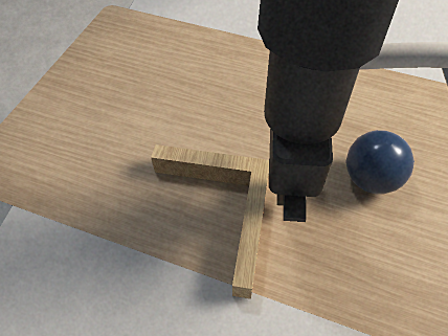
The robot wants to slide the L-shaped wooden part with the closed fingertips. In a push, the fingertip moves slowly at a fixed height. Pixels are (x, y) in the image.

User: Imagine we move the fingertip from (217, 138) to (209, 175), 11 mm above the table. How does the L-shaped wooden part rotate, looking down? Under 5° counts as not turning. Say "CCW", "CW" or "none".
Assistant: CCW

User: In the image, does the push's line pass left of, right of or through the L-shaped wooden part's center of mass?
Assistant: Left of it

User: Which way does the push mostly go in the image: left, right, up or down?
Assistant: down
